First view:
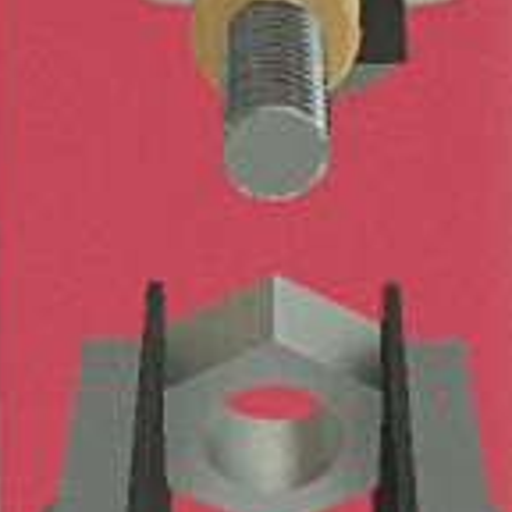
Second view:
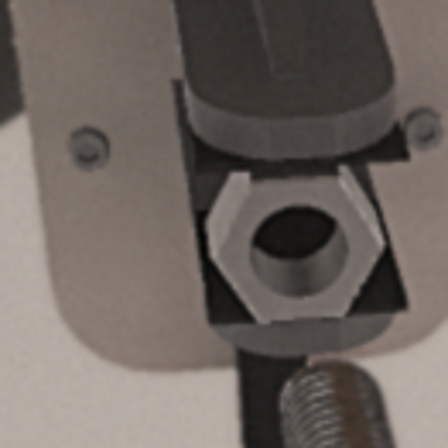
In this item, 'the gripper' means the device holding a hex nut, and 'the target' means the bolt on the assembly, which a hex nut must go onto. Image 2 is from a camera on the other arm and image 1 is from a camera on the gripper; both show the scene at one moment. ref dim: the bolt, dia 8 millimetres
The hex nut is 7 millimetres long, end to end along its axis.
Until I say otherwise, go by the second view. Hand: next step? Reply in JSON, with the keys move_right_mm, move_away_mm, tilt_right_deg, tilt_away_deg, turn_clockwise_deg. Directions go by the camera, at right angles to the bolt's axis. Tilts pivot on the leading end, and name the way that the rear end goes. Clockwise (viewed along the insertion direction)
{"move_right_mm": 0.0, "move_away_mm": 0.0, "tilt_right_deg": 0, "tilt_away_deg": 0, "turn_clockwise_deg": 0}
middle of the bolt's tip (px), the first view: (273, 154)
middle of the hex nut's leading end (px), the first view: (272, 368)
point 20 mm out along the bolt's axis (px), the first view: (272, 324)
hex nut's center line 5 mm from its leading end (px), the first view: (272, 420)
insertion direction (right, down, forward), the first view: [0.01, -0.68, 0.74]
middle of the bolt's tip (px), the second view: (331, 403)
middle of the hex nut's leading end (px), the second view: (298, 252)
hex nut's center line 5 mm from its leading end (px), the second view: (292, 225)
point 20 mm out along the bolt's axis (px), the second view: (304, 276)
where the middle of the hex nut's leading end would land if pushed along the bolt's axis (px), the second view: (331, 403)
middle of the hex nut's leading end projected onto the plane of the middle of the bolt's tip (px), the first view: (274, 154)
